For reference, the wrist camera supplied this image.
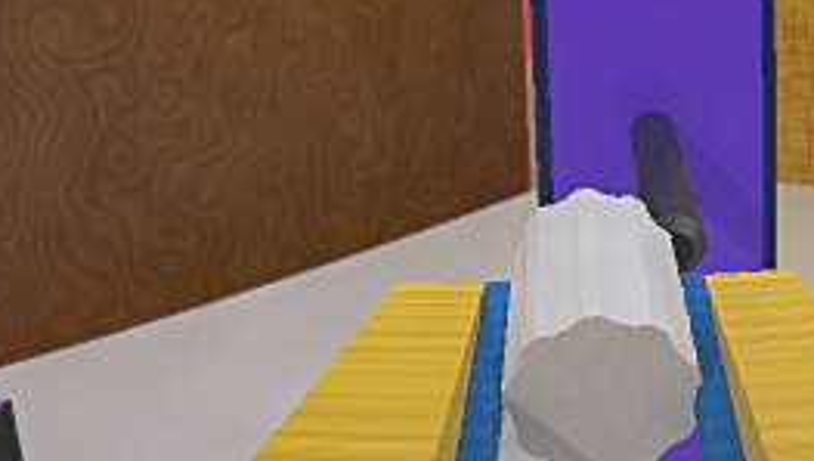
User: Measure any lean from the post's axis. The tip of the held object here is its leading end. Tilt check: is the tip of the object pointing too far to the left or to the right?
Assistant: left

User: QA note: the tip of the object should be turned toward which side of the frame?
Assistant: Right

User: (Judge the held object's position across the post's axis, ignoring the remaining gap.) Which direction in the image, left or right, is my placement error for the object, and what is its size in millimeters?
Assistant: Left, 7.3 mm

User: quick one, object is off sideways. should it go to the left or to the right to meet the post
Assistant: to the right

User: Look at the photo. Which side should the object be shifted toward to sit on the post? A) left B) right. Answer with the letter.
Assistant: B

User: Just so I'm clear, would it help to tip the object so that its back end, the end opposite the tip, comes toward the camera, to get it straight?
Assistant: Yes
